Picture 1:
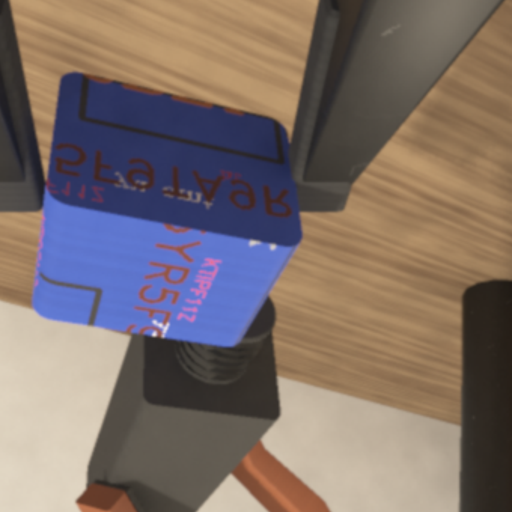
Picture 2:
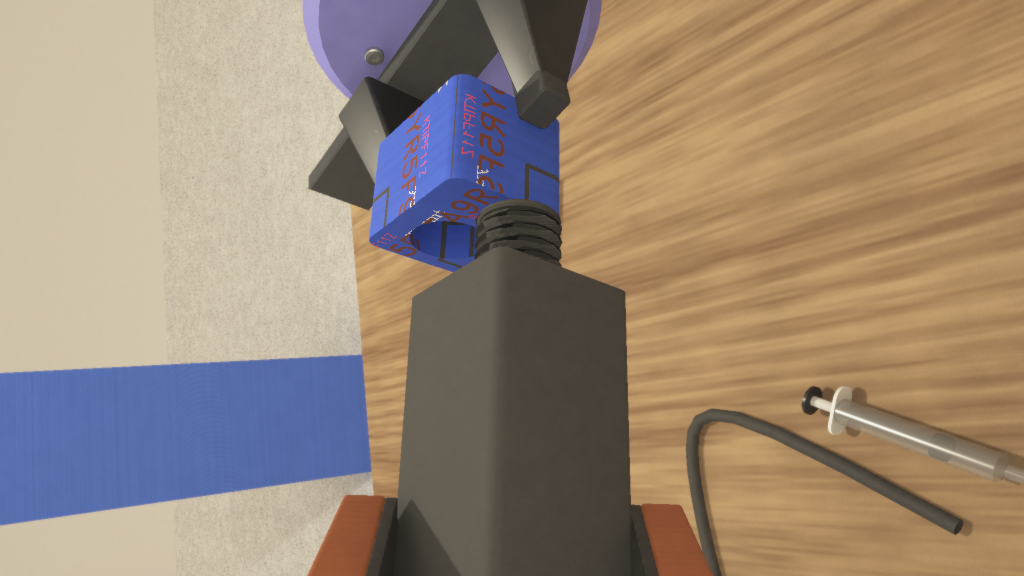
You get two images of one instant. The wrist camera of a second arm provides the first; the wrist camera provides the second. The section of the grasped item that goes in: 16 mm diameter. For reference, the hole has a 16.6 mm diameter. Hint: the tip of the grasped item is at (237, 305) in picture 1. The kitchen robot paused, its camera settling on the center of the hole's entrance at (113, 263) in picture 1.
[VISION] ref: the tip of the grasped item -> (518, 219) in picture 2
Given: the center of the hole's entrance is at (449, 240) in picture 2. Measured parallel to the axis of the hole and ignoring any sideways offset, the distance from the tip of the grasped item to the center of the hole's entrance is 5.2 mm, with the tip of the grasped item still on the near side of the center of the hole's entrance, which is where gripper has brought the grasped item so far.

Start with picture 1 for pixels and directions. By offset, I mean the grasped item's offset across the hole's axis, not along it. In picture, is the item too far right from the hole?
Yes
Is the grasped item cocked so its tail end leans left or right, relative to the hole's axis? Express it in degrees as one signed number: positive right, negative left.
0.1
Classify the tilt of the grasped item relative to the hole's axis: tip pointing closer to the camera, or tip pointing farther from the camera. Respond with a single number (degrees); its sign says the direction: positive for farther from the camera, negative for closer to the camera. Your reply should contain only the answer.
0.2
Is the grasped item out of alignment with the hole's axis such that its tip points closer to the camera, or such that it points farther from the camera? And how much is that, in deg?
0.2° farther
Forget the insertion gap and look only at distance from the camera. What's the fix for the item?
Move it toward the camera.
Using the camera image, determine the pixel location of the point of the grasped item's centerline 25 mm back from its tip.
(197, 377)
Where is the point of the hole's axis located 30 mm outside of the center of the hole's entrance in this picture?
(87, 361)
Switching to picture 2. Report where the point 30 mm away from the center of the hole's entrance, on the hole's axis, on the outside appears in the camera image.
(440, 379)
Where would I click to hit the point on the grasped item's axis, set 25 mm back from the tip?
(515, 347)
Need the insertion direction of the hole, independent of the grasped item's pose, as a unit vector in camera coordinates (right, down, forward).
[0.02, -0.91, 0.41]
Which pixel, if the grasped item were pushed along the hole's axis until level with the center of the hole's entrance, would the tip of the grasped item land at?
(519, 195)
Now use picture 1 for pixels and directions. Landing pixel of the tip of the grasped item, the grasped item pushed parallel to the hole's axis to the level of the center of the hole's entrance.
(248, 286)
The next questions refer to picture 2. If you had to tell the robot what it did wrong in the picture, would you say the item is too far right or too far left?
I'd say it's too far right.
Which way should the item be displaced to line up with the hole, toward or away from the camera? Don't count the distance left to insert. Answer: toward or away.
away
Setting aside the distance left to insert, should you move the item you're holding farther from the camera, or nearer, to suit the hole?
Farther
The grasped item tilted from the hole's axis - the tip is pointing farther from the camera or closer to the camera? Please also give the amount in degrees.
0.2° farther
